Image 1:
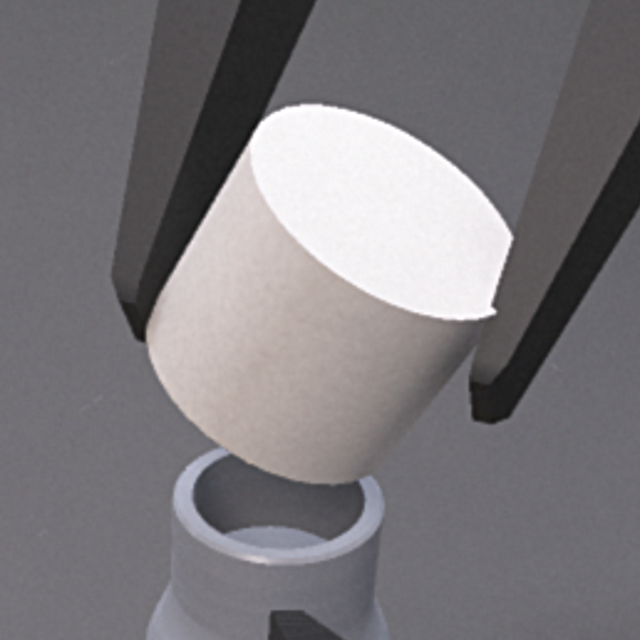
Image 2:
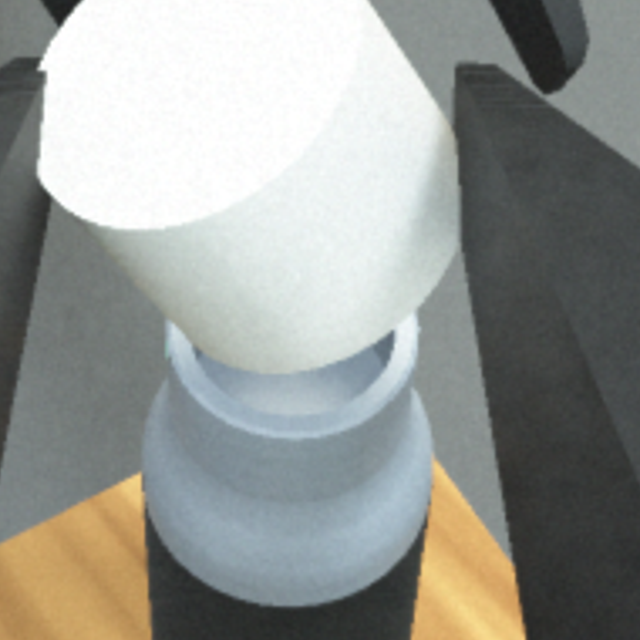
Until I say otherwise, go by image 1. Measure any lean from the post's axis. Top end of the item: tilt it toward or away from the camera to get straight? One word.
away
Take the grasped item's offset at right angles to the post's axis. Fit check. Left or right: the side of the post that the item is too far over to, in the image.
Left
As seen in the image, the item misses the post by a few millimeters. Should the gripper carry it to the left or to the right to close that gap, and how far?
To the right, 1.3 mm
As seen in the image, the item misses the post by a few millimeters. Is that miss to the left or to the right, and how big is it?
To the left, 1.3 mm
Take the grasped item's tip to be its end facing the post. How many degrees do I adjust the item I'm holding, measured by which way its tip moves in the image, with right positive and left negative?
25°
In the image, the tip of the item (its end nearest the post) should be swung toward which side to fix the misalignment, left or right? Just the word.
right
